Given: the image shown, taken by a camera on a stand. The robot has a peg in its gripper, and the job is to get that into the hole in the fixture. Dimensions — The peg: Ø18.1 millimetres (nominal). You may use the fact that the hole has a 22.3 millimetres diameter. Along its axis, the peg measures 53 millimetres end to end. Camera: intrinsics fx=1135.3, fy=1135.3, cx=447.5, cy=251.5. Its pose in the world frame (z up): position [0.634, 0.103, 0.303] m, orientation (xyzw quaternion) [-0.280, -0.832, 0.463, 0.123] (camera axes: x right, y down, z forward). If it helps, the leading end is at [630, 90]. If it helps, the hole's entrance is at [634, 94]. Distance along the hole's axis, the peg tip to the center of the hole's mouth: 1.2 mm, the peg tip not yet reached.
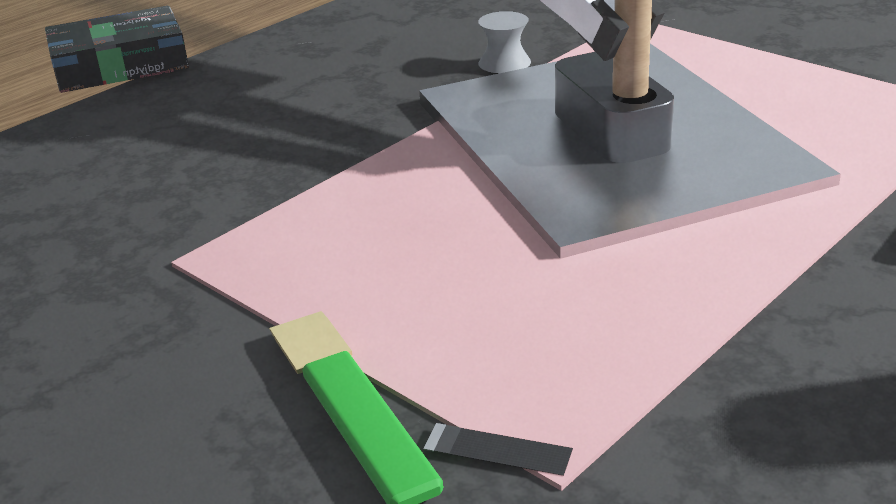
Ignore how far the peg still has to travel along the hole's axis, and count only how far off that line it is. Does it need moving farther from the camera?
No.
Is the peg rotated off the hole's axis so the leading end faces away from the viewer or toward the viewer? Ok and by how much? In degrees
0.1° away
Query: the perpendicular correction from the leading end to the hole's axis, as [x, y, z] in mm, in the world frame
[0.0, 3.4, 0.0]
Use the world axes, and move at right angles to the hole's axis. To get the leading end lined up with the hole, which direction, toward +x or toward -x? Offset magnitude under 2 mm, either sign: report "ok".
ok
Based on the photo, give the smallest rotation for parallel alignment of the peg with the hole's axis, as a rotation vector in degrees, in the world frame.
[0, 0, 0]
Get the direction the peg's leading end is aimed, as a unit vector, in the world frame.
[0.00, 0.00, -1.00]
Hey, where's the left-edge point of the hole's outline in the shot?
[612, 94]
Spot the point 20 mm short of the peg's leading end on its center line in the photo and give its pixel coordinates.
[631, 54]
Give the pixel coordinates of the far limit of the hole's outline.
[634, 85]
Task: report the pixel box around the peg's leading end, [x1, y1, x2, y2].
[612, 83, 647, 98]
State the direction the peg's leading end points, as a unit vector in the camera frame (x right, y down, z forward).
[0.06, 0.84, 0.54]
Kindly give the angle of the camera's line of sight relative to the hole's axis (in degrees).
64.9
